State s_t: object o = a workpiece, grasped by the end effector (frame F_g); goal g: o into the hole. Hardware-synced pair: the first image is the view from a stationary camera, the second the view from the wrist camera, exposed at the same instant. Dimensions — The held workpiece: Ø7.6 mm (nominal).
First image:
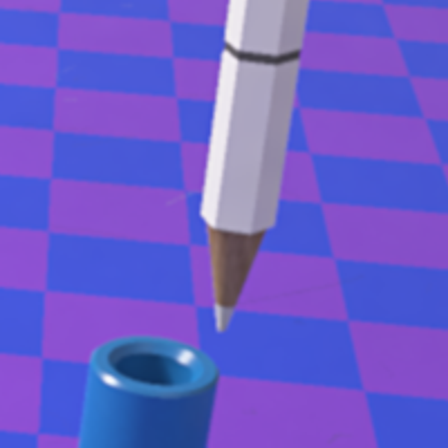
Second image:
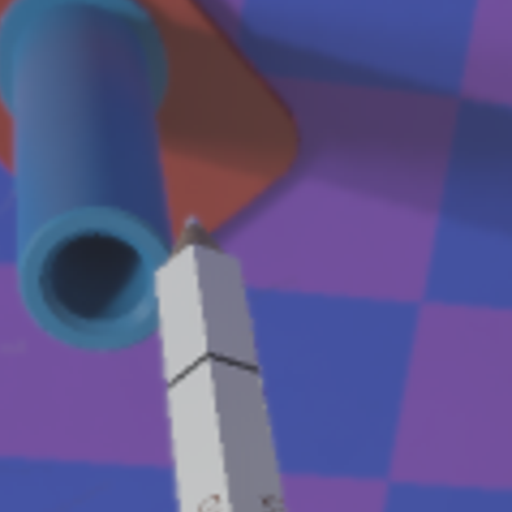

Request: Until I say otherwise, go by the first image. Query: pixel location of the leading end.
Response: (221, 330)
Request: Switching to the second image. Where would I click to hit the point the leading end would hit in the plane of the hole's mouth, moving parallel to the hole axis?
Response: (191, 214)
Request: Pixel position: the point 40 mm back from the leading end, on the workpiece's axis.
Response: (227, 462)
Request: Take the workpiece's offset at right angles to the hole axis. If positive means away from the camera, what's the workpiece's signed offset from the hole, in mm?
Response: -5.5 mm
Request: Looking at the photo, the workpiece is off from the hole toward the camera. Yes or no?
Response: Yes
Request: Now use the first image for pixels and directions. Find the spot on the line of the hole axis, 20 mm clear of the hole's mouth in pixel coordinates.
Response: (182, 189)
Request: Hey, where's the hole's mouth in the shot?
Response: (155, 363)
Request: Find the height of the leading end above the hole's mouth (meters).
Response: 0.0012 m
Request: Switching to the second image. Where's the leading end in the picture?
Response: (192, 220)
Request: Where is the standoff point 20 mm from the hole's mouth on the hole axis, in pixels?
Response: (110, 405)
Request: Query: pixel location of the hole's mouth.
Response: (99, 283)
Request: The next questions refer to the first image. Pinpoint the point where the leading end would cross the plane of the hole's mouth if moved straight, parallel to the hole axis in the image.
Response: (220, 340)
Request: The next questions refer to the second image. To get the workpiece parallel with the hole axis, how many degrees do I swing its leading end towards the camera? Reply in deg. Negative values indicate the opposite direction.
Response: 2
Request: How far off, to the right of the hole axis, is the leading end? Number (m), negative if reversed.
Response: 0.0083
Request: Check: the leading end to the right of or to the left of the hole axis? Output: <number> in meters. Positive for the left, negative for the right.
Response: -0.0083
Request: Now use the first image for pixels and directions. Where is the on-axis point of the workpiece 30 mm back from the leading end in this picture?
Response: (260, 62)
